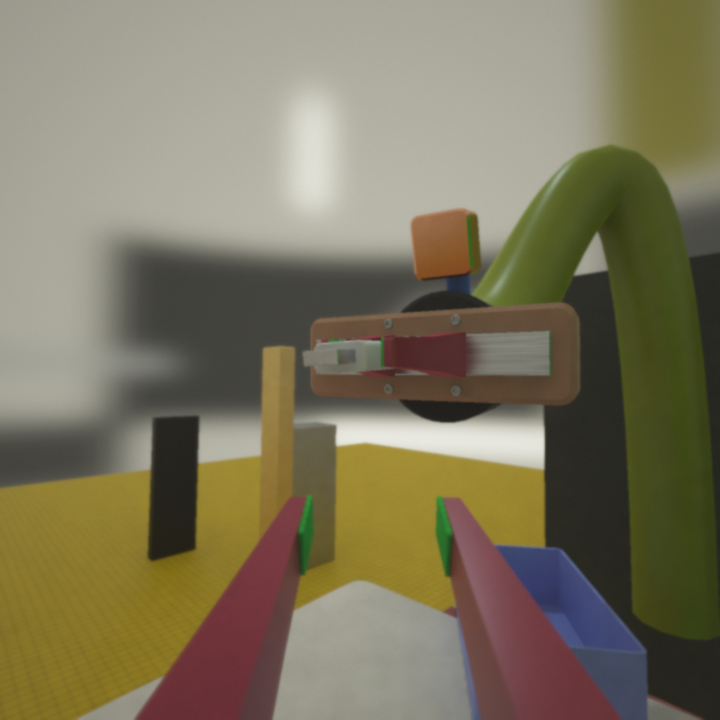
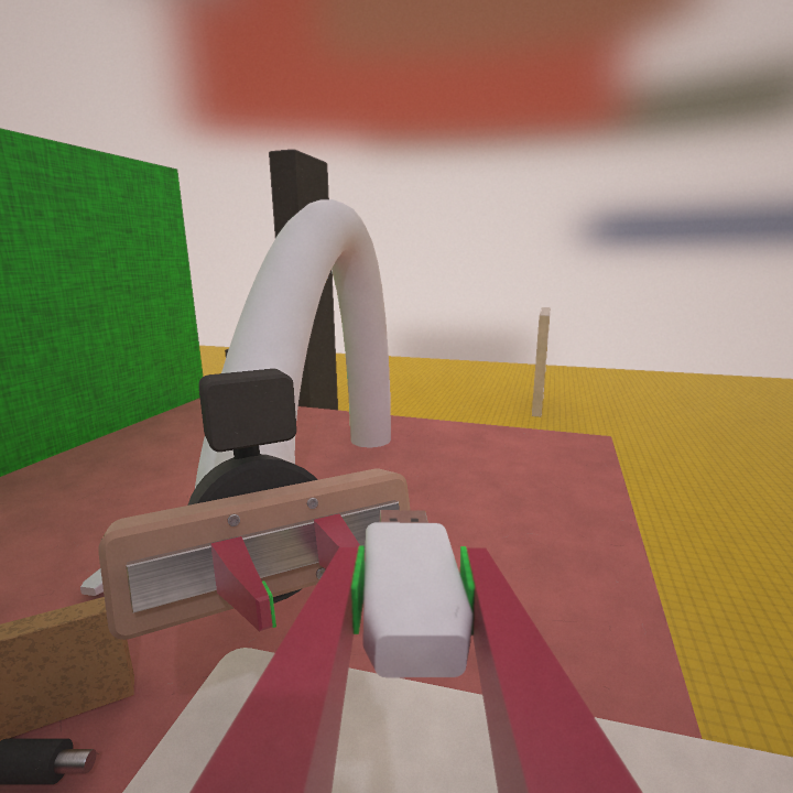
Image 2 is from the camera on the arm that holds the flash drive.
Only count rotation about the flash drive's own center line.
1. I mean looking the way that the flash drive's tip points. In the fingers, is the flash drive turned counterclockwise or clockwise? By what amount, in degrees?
3° clockwise
